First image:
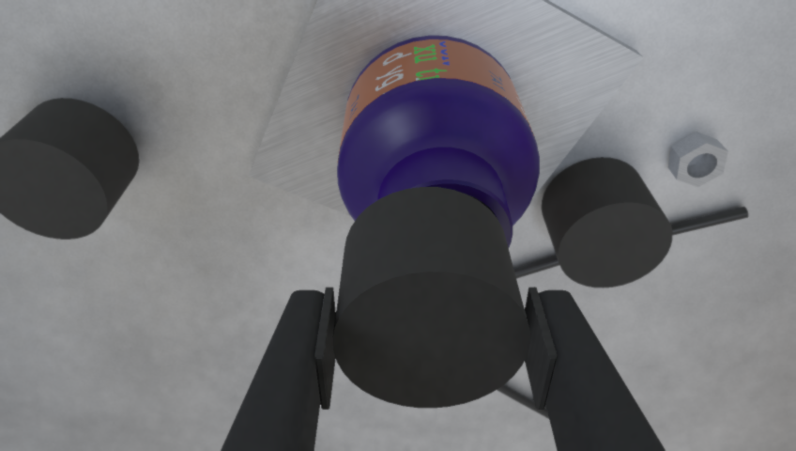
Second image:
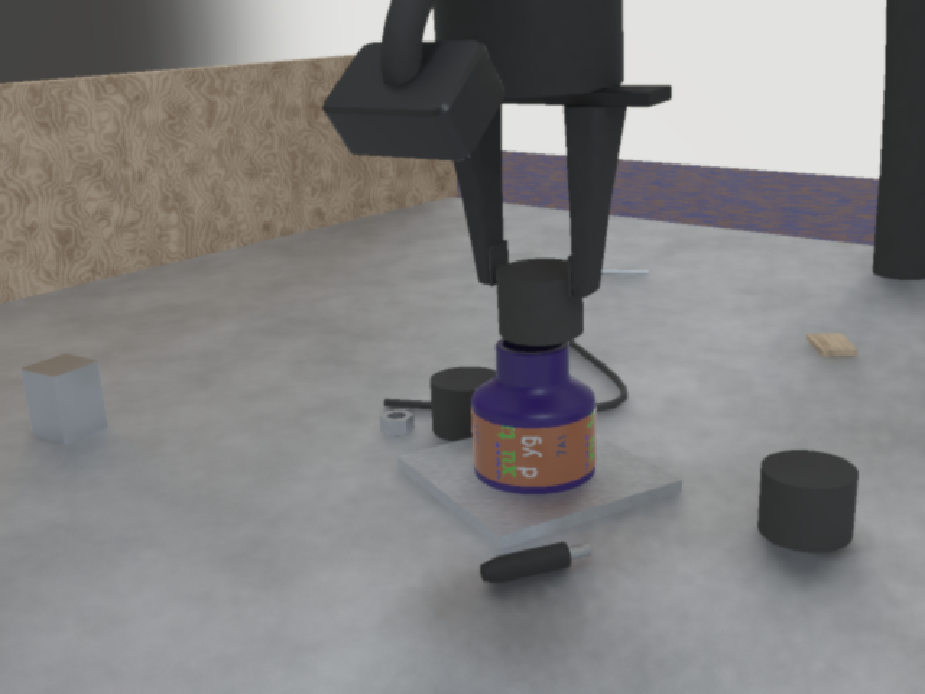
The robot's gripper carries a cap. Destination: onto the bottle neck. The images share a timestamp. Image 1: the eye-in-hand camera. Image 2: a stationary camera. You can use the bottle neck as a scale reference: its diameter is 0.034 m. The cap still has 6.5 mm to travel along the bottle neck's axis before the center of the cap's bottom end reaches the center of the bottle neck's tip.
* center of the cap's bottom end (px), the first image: (425, 255)
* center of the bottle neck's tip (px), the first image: (444, 238)
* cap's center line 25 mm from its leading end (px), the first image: (430, 332)
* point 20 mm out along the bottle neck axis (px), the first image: (450, 296)
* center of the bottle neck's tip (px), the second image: (532, 342)
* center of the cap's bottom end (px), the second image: (541, 330)
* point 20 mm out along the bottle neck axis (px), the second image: (531, 300)
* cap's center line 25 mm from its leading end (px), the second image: (539, 278)
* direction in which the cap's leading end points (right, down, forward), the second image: [0.06, 0.94, 0.34]
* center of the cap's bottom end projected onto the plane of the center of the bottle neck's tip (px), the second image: (541, 344)
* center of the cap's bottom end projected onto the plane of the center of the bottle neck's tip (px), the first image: (424, 238)
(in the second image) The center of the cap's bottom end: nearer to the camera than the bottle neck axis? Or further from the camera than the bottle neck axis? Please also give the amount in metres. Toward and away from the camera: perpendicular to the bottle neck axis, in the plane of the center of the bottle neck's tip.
nearer, 0.003 m
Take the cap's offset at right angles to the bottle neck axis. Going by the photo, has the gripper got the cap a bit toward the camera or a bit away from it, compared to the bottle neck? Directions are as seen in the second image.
A bit toward the camera, 3 mm.
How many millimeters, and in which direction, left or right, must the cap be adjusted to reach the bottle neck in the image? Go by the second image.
4 mm, left
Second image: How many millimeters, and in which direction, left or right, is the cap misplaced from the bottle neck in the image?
4 mm, right
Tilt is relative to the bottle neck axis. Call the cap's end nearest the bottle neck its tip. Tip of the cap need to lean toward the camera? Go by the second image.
Yes
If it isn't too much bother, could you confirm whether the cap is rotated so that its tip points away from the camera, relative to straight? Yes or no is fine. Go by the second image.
Yes
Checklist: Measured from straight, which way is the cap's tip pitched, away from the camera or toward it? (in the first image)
The tip is pitched 2° away from the camera.
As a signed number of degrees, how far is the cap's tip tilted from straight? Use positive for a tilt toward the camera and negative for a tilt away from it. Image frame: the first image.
-2°
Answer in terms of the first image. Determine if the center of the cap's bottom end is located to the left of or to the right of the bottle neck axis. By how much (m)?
left, 0.005 m
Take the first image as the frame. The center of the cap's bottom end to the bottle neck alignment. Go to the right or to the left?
right
